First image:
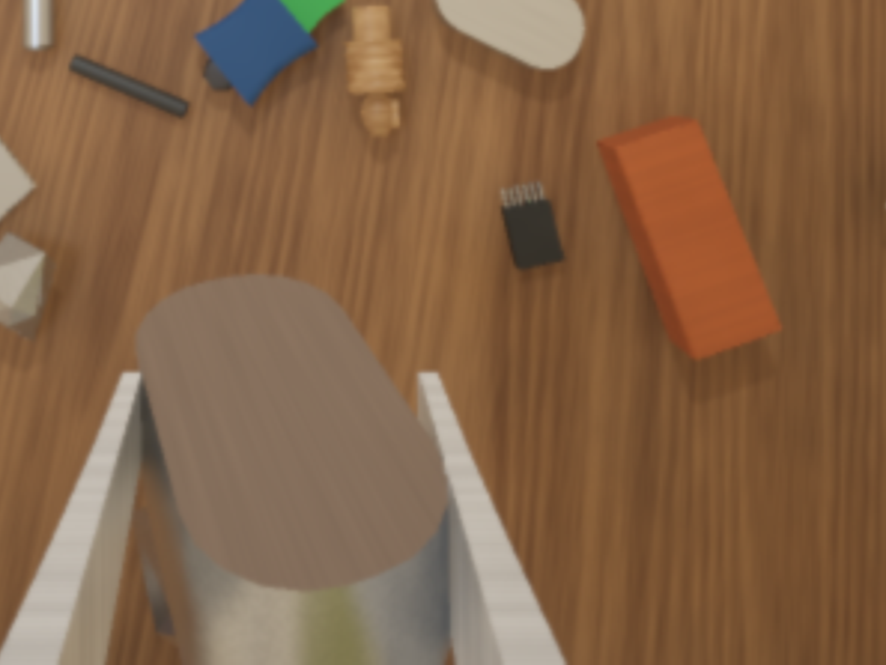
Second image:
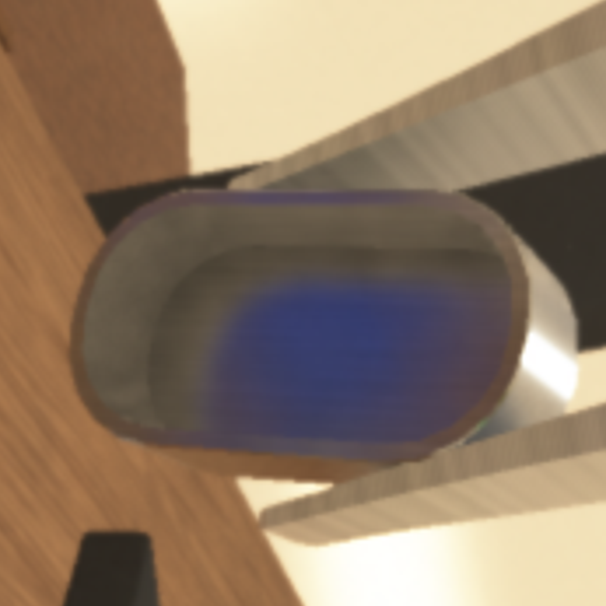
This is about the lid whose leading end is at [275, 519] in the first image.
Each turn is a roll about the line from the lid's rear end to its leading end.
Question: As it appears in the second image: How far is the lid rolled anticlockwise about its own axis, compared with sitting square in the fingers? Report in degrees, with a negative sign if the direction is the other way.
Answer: -18
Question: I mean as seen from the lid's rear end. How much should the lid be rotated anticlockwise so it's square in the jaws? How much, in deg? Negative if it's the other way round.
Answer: -18
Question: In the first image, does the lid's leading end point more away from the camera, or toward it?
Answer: Away
